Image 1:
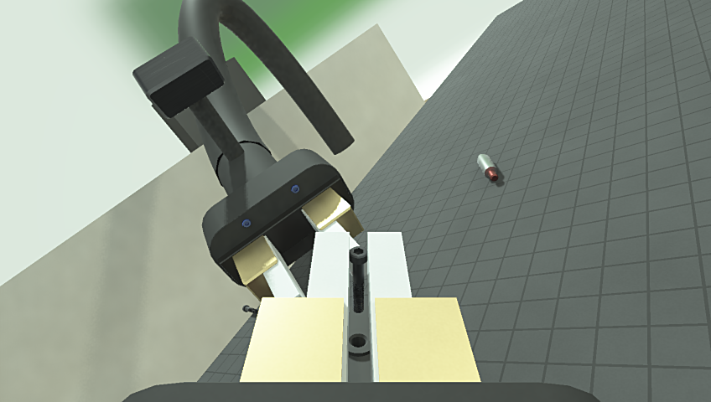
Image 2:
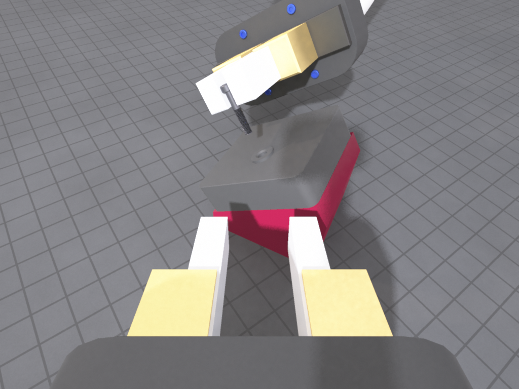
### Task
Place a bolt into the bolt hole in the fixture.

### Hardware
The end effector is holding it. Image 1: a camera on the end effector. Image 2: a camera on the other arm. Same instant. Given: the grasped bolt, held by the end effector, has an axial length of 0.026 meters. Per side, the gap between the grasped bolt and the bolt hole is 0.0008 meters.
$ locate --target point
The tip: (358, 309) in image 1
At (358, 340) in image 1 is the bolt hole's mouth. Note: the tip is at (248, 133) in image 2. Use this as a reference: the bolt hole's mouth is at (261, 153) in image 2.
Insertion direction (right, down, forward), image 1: [0.00, 0.91, 0.41]
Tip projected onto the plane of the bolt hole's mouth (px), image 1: (358, 338)
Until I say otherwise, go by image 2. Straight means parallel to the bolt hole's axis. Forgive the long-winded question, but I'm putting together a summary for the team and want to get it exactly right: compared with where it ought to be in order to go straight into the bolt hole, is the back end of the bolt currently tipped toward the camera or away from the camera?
Away
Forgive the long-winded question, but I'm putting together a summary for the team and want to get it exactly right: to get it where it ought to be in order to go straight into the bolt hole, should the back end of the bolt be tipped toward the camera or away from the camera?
Toward
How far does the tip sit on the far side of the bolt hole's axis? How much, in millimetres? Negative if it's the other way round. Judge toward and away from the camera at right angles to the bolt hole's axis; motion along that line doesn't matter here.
-0.8
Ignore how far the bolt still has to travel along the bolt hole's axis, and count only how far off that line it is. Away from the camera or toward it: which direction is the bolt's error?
Toward the camera.
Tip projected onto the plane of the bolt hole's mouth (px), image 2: (261, 154)
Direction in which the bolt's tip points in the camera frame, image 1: [0.00, 0.86, 0.52]
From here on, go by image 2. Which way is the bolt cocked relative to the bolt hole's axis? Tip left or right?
Left
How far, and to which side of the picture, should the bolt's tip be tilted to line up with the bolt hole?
4° to the right
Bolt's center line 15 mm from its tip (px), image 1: (358, 277)
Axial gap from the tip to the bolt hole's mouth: 13.2 mm
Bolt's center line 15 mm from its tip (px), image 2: (235, 105)
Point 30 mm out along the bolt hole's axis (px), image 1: (358, 270)
